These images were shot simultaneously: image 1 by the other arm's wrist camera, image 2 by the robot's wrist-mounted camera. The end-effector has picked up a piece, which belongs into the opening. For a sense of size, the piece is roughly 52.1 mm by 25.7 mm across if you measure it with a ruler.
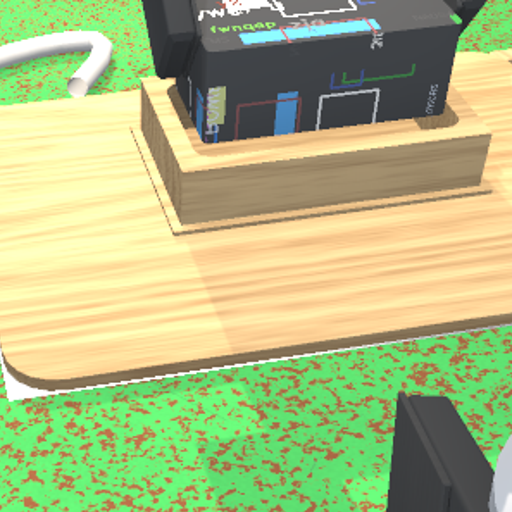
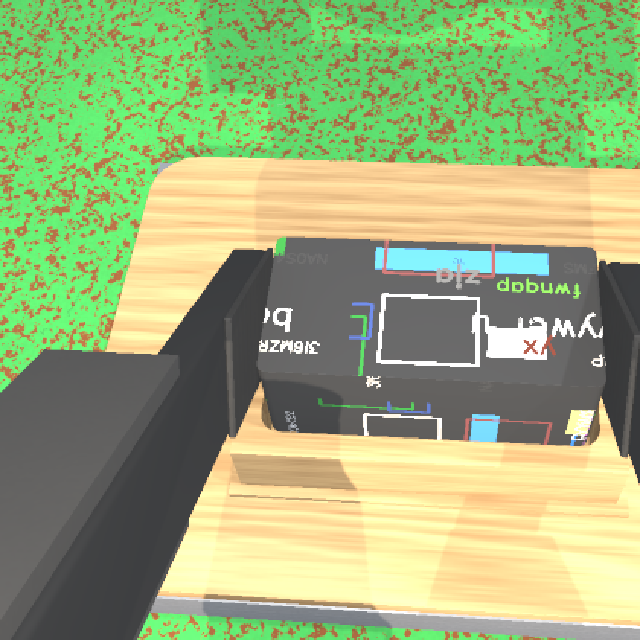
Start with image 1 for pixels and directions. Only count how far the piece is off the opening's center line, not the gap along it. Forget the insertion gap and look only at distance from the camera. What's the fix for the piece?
Move it toward the camera.
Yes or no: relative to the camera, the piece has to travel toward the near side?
Yes
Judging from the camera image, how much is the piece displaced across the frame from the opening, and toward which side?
1 mm toward the left
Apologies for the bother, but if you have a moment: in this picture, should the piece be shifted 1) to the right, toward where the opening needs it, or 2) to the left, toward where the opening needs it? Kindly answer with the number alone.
1
